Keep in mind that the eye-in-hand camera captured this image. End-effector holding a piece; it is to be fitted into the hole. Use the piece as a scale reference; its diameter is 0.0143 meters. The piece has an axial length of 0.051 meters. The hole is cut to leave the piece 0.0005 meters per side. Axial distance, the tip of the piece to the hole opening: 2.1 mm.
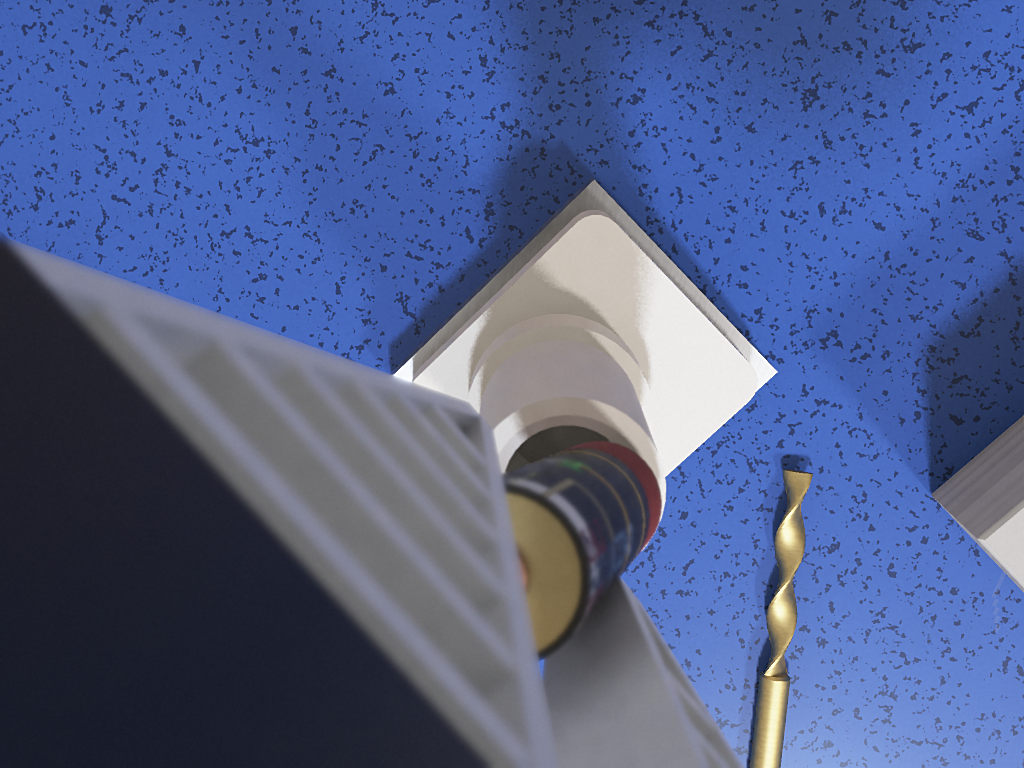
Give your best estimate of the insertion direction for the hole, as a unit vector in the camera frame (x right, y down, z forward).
[0.01, -0.23, 0.97]
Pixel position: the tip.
[600, 502]
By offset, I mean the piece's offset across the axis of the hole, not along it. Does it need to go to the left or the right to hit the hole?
left
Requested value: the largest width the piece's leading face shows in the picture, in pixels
124 px
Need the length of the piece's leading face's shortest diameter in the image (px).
120 px
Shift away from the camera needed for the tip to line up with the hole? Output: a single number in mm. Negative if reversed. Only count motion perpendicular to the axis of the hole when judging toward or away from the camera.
-1.1
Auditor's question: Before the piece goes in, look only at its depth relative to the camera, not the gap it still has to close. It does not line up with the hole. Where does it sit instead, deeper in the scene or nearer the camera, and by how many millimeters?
Deeper in the scene, 1.1 mm
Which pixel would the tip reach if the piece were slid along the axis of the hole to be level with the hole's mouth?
[599, 496]
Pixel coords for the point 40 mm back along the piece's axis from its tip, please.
[526, 555]
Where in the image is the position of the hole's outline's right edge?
[632, 482]
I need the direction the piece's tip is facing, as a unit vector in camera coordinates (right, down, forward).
[0.23, -0.02, 0.97]
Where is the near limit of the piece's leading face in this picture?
[594, 441]
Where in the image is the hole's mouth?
[567, 492]
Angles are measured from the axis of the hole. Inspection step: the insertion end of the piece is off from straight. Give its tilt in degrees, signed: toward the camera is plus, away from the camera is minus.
-14°
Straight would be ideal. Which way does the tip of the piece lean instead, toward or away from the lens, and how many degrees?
Away from the lens, 14°
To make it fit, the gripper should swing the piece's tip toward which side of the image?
Left
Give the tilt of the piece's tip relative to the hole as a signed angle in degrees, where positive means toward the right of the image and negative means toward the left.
+11°
